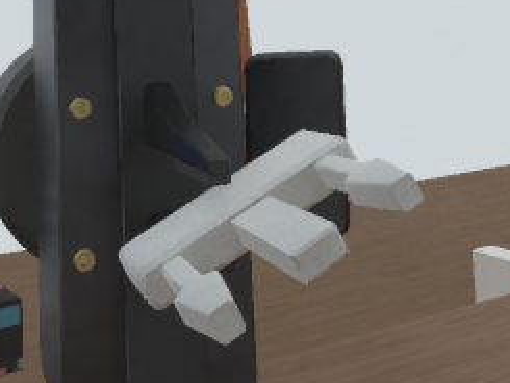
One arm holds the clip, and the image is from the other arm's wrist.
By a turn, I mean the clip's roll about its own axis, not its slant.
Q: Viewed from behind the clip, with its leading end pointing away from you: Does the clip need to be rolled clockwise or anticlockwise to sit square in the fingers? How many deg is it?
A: 26° anticlockwise
